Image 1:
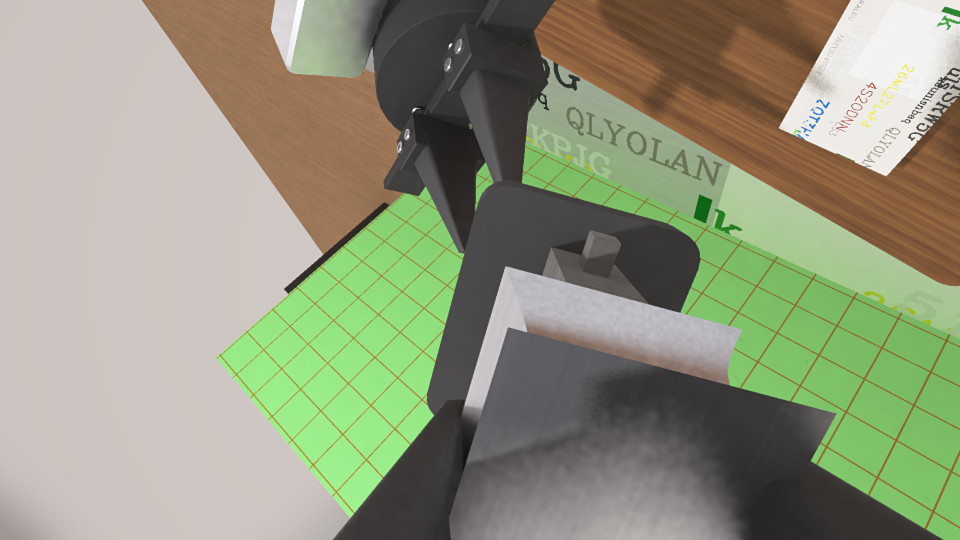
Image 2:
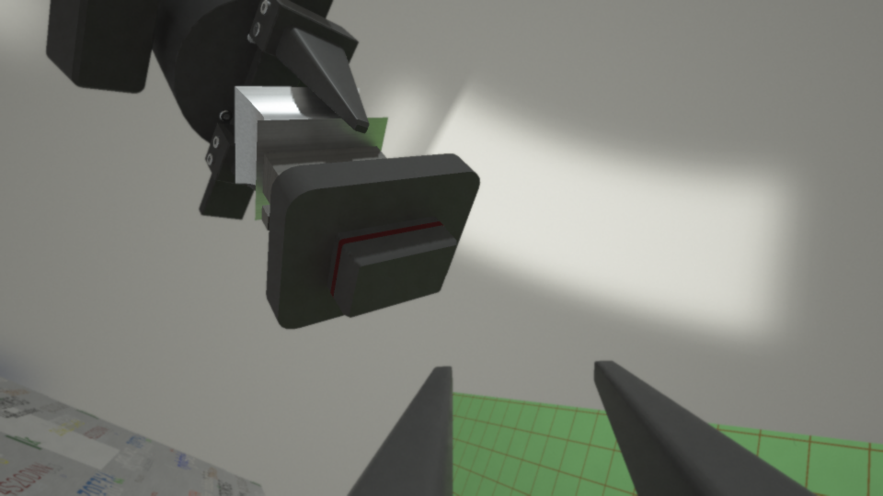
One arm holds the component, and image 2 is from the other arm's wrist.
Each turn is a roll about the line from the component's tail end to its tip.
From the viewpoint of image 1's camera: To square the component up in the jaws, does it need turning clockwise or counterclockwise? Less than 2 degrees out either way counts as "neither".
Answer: Counterclockwise
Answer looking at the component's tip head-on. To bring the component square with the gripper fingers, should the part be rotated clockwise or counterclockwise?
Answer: Clockwise
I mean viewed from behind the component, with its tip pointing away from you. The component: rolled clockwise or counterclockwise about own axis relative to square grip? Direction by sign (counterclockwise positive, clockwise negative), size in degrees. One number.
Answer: -18
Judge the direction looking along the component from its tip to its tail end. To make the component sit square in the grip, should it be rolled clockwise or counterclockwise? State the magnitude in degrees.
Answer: 18 degrees clockwise
